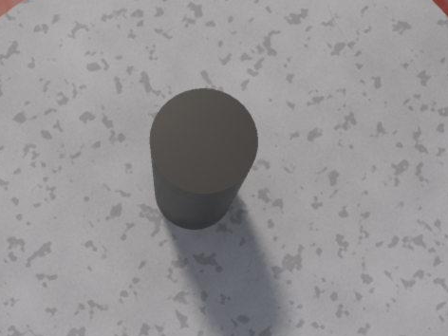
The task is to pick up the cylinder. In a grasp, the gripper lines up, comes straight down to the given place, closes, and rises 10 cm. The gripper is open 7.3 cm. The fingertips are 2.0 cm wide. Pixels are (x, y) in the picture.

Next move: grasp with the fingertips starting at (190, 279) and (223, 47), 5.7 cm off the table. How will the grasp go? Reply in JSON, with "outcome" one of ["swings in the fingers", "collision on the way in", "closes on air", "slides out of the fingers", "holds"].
{"outcome": "holds"}
